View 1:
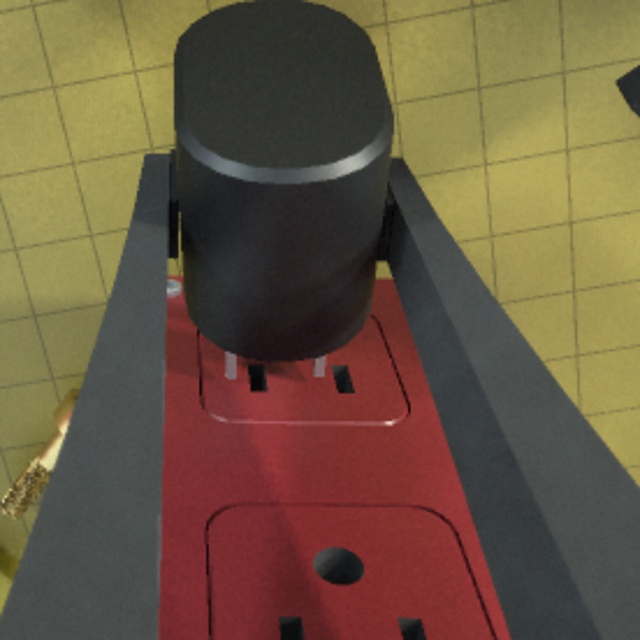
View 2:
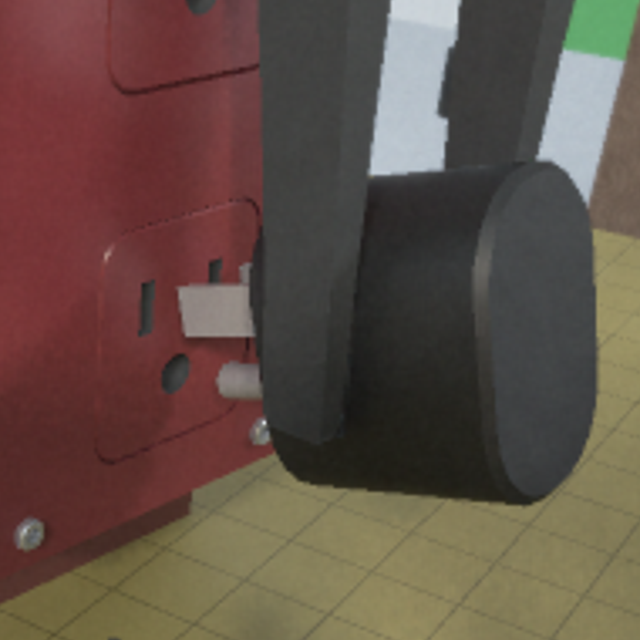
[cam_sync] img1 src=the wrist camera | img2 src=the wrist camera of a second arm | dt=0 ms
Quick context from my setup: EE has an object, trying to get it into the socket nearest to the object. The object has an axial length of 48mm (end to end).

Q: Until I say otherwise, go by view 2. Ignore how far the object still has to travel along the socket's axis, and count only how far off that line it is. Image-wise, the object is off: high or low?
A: High

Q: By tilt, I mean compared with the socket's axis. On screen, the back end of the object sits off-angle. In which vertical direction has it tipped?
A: Up

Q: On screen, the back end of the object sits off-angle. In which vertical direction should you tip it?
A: Down

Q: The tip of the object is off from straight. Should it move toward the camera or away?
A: toward

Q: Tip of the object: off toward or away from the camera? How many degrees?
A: Away, 6.6°

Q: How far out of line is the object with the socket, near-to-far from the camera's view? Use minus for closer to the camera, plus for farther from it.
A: +3.6 mm

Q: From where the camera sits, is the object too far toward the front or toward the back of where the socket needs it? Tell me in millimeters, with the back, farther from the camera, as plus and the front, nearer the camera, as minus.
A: +3.6 mm
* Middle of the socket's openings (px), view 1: (296, 359)
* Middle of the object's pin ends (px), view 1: (271, 335)
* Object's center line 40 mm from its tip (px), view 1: (277, 127)
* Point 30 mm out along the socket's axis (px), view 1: (308, 178)
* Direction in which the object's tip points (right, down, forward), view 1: [0.05, 0.76, 0.65]
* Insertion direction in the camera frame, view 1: [-0.01, 0.93, 0.38]
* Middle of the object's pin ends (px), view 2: (219, 337)
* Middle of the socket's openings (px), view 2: (178, 333)
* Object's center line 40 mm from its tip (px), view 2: (482, 338)
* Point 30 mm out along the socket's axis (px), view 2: (351, 413)
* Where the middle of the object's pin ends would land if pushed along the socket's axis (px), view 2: (198, 328)
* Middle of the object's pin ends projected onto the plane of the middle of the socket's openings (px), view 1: (269, 357)
